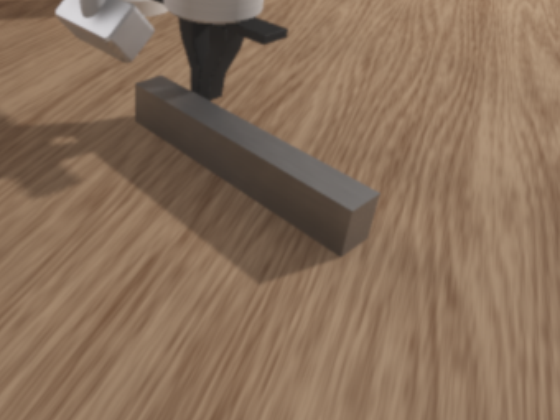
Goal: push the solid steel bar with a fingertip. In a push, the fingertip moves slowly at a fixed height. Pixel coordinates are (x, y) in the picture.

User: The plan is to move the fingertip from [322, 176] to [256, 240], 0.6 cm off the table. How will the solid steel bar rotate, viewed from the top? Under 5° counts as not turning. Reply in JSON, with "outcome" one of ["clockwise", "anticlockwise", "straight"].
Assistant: {"outcome": "clockwise"}
